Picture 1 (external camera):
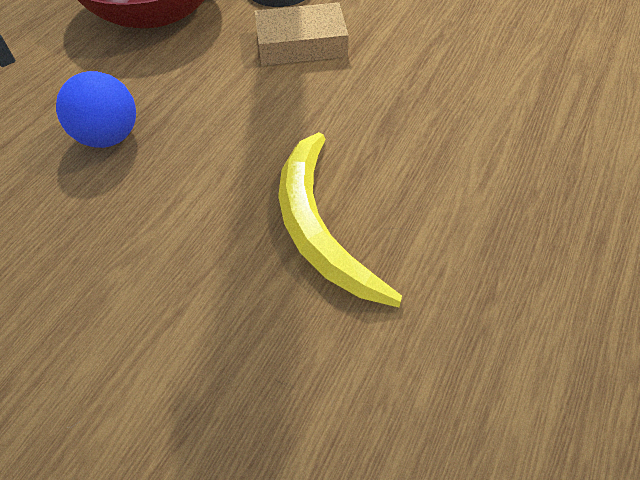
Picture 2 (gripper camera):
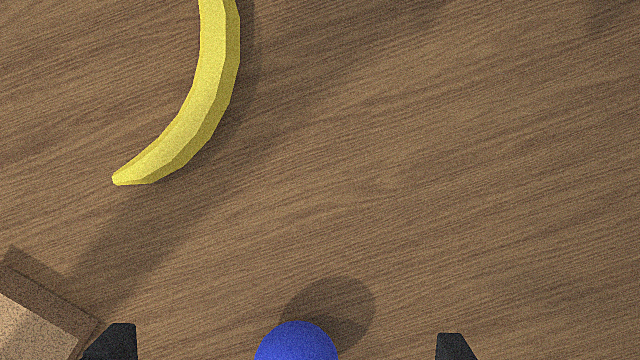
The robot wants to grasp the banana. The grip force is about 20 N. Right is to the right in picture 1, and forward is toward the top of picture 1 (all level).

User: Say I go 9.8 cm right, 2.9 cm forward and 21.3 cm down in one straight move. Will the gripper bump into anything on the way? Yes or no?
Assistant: Yes
